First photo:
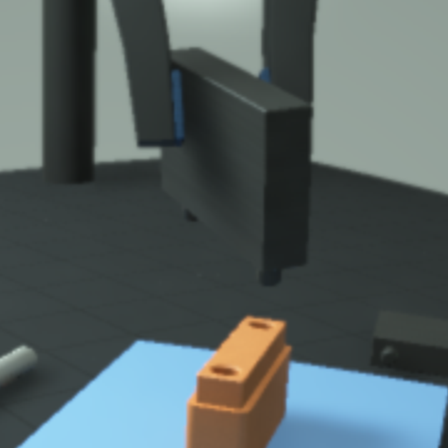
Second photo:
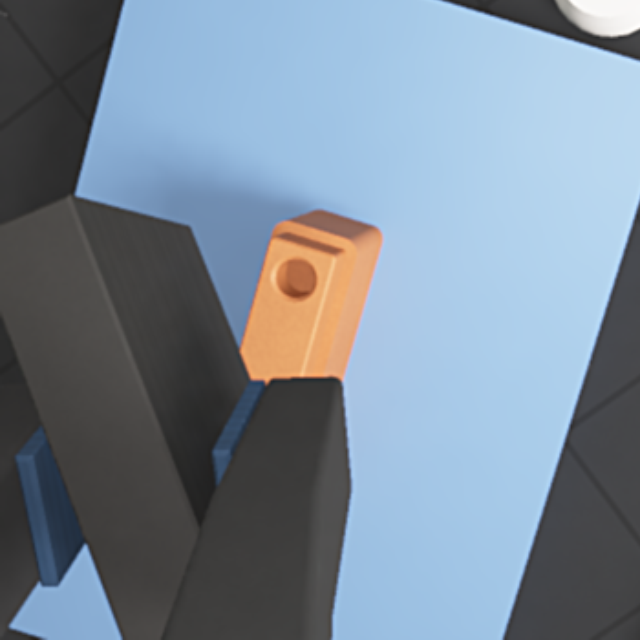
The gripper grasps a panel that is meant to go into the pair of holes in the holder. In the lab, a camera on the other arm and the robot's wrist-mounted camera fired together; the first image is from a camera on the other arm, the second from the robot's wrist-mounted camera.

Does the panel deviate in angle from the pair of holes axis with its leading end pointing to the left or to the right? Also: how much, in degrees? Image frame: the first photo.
right, 2°
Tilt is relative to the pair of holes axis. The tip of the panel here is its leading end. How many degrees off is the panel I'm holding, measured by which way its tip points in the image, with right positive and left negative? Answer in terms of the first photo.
2°
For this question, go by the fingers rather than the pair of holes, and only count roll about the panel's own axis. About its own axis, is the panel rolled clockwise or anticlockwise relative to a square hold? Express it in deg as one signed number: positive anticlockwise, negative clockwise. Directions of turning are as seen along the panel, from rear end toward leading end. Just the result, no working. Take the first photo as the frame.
+22
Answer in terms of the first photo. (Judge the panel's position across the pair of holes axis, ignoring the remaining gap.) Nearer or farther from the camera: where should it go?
farther
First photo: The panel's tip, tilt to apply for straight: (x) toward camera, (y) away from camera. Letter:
x
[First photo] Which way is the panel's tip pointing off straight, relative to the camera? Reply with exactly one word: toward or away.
away
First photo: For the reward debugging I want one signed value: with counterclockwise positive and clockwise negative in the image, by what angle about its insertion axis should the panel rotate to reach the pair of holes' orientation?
-41°
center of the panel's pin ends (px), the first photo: (228, 247)
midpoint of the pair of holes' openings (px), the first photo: (245, 345)
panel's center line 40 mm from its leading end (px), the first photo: (228, 102)
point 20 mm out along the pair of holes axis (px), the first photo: (249, 275)
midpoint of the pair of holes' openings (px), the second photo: (262, 392)
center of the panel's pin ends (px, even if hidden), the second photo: (239, 419)
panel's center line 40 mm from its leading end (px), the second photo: (135, 447)
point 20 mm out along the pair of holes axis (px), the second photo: (220, 426)
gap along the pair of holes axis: 28.2 mm
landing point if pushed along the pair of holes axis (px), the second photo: (295, 372)
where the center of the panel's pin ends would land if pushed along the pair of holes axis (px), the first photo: (223, 349)
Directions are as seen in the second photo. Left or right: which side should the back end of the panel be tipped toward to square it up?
Left
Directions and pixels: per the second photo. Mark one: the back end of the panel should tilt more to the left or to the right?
left
